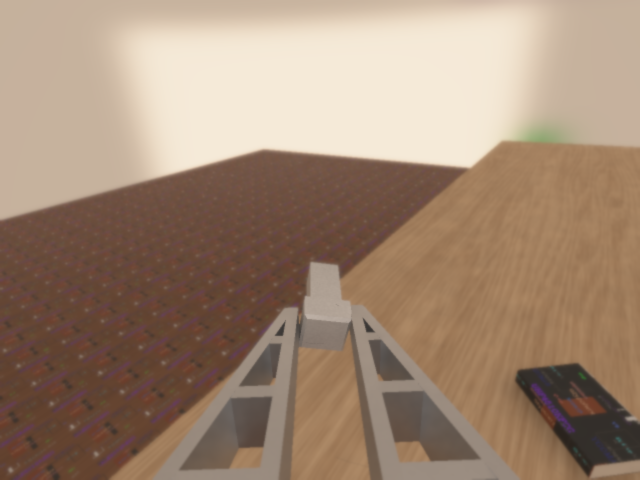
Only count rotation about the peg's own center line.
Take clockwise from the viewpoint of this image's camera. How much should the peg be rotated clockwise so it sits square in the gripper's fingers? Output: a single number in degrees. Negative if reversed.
-11
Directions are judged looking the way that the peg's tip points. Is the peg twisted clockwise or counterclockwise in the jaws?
clockwise
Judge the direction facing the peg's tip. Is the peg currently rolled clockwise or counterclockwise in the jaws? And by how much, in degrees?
counterclockwise, 11°
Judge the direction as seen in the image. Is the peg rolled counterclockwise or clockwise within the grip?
clockwise
